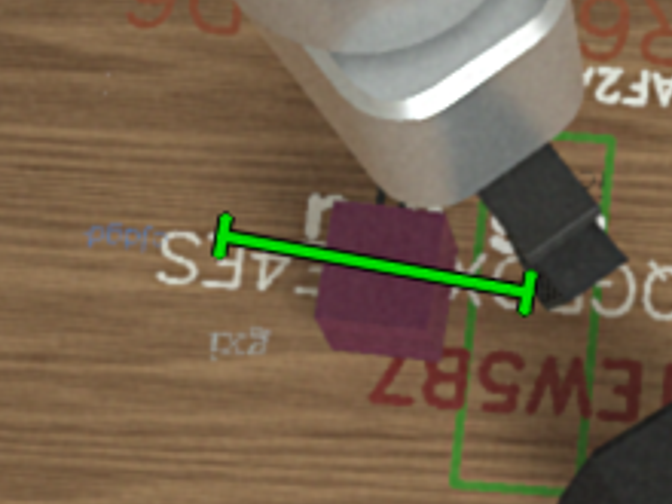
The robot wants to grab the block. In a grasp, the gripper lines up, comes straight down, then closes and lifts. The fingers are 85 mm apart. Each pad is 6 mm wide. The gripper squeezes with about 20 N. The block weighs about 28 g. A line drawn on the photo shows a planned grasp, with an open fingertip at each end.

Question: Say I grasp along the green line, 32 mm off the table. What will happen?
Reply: The fingers miss it, and close on air.
